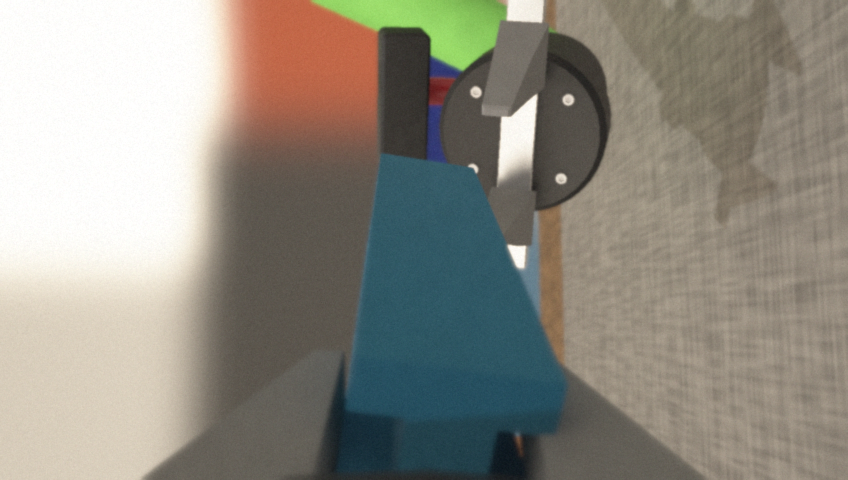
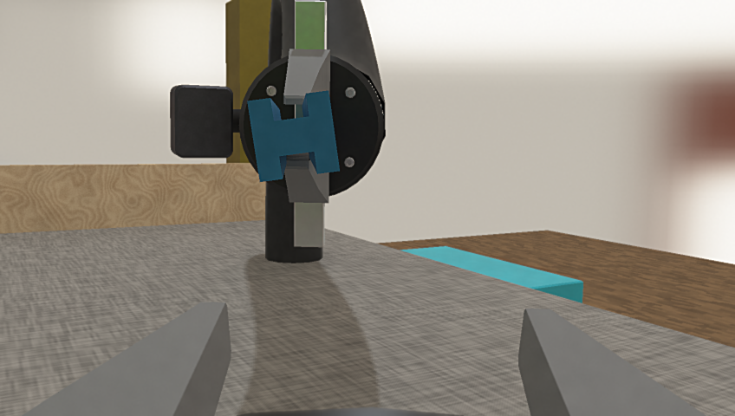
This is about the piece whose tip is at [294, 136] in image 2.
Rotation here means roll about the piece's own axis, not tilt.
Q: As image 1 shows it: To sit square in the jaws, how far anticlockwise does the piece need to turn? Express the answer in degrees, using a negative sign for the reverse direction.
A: 8

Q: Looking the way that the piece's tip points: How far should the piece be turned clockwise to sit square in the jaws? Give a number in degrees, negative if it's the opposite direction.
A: -8

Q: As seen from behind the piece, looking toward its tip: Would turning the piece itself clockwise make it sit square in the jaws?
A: no
